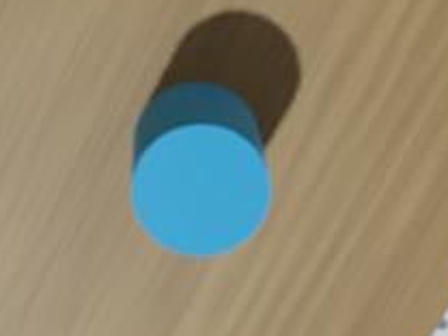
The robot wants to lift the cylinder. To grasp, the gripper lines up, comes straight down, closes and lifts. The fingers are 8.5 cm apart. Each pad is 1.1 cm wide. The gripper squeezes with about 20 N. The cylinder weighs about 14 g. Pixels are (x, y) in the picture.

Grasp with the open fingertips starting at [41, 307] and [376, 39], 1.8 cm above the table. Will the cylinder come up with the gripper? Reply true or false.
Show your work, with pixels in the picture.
Way in: clear.
The fingers overlap it by 1.1 cm from their tips.
Width at the pads: 2.5 cm
Once gripped, the pads press on it head-on.
Weight: about 14 g
Center of mass: [198, 166], 0.1 cm horizontally from the middle of where it's gripped
The pads can hold that.
Answer: true
